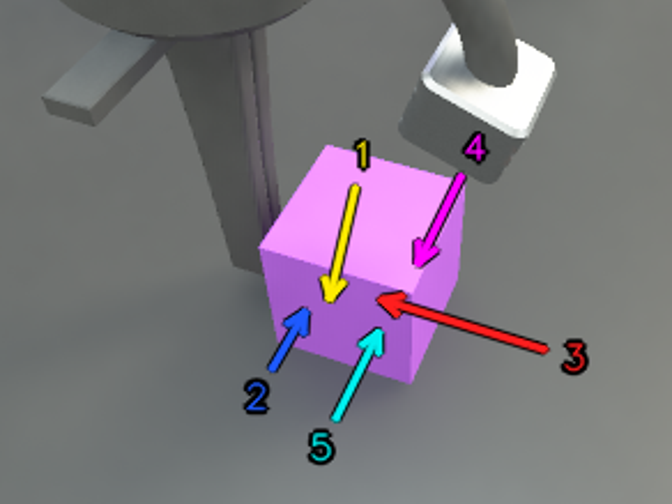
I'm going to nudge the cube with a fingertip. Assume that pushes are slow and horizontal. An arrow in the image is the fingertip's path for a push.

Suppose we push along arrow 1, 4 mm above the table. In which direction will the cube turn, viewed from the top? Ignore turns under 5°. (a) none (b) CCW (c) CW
b
